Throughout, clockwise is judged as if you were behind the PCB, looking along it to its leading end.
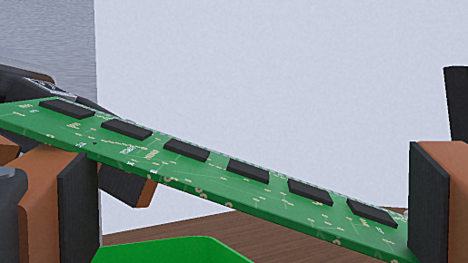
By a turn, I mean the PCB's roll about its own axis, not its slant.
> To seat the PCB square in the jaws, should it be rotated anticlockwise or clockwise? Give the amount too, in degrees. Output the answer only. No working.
anticlockwise, 18.8°

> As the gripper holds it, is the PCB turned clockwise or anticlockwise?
clockwise
